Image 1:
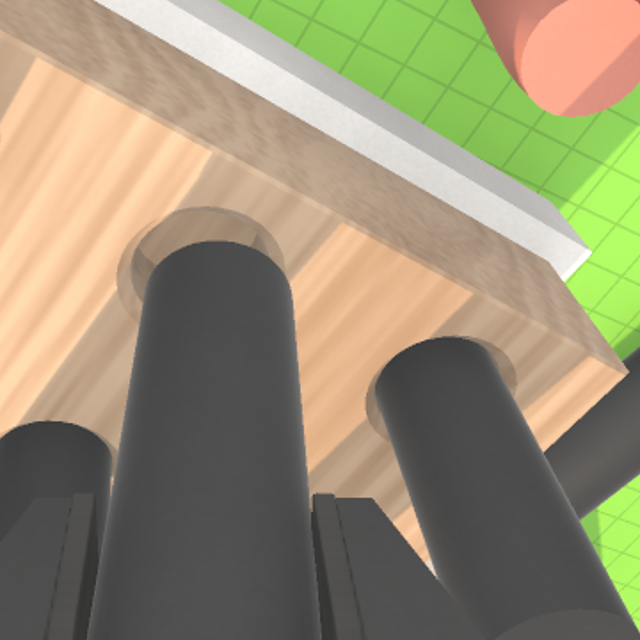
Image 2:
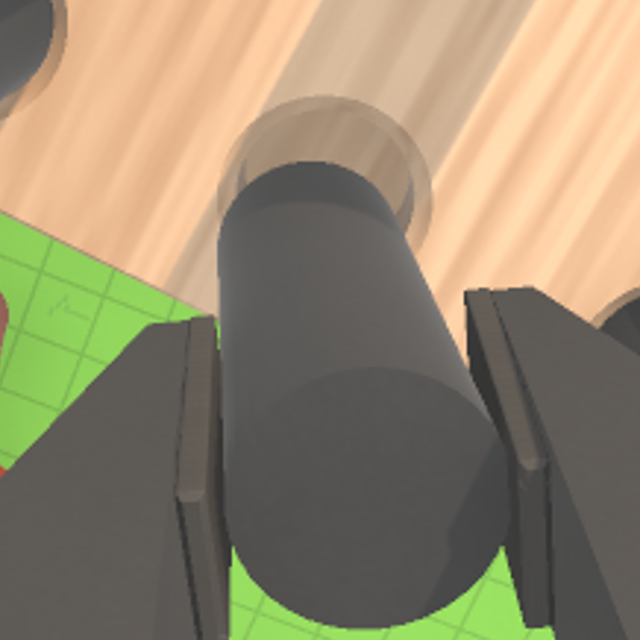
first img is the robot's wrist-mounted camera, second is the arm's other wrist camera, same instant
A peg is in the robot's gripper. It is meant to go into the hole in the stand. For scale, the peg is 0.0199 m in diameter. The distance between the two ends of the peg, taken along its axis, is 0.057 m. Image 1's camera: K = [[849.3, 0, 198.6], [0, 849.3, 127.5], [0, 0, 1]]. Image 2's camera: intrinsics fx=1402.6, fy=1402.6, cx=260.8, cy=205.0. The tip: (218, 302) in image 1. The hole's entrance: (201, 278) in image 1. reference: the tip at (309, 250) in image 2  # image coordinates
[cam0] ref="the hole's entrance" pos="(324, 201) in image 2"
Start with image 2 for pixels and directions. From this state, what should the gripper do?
Tilt the peg's back end 6° left, pivoting on its tip. Move the peg 1.1 mm right and 3.0 mm toward the camera. Then slide it straight in.

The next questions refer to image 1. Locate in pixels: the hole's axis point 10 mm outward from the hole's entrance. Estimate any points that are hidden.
(206, 323)

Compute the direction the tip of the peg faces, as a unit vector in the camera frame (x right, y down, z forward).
[0.05, -0.44, 0.90]

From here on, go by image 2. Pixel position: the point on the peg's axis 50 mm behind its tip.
(358, 454)

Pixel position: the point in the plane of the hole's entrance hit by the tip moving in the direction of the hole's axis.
(311, 226)

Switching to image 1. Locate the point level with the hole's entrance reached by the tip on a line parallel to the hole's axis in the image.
(213, 262)

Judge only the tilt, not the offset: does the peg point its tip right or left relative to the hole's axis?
right

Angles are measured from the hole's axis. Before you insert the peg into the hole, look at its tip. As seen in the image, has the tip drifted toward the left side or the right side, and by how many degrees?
The right side, 6 degrees

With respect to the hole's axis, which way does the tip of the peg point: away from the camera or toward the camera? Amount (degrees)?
away, 1°
